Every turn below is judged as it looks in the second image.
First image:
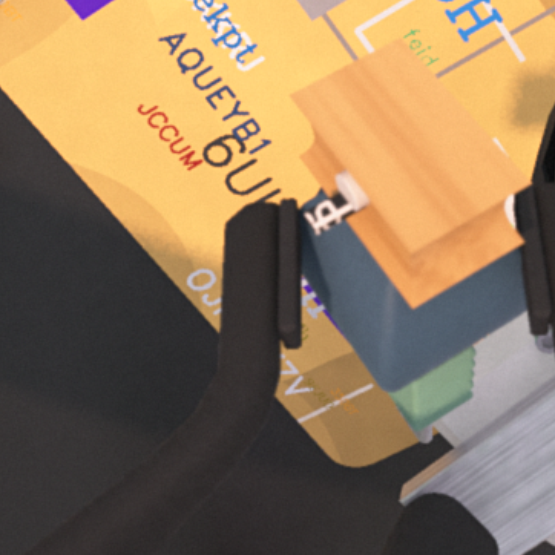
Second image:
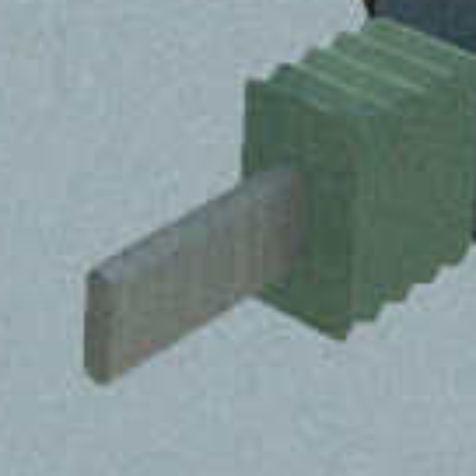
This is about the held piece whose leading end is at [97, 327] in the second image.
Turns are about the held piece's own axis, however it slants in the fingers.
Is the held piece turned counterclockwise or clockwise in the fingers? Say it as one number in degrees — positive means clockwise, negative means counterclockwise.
30
